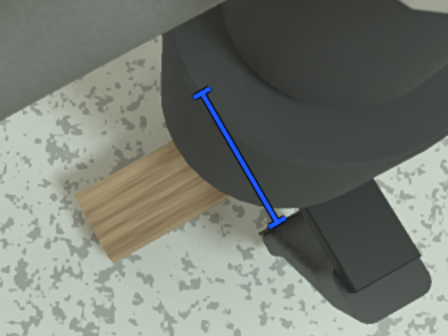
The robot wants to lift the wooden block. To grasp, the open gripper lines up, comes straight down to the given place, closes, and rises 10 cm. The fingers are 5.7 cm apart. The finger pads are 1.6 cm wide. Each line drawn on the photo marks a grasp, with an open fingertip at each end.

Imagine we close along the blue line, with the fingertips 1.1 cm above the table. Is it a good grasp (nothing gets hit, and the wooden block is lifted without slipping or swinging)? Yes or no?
No
